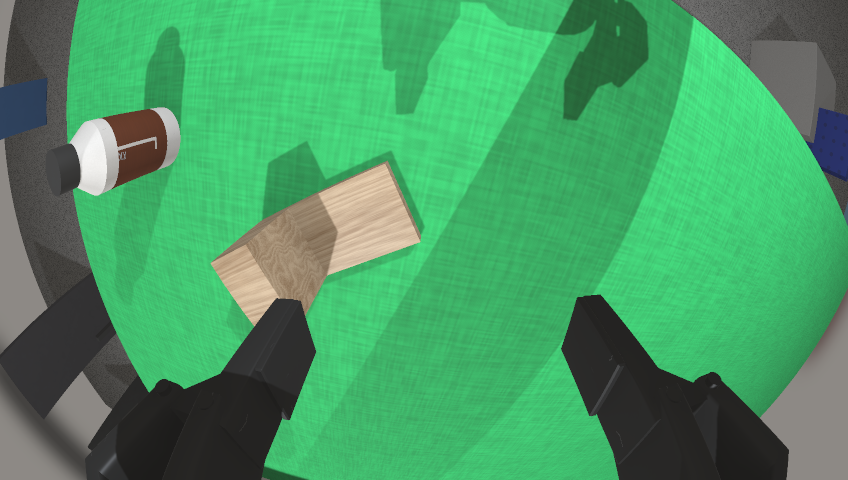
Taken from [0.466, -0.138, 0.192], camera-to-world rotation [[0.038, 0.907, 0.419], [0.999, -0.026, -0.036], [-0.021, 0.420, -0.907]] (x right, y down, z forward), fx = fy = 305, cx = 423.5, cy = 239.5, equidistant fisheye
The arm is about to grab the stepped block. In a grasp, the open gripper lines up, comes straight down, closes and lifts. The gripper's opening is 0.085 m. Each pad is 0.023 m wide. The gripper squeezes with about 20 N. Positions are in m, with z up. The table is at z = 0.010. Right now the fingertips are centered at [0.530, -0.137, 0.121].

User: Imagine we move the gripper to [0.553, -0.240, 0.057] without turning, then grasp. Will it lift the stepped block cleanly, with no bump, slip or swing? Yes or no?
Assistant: Yes

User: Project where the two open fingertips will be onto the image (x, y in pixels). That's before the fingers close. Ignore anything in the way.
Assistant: [211, 278] and [326, 284]

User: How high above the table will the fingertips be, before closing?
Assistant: 0.047 m
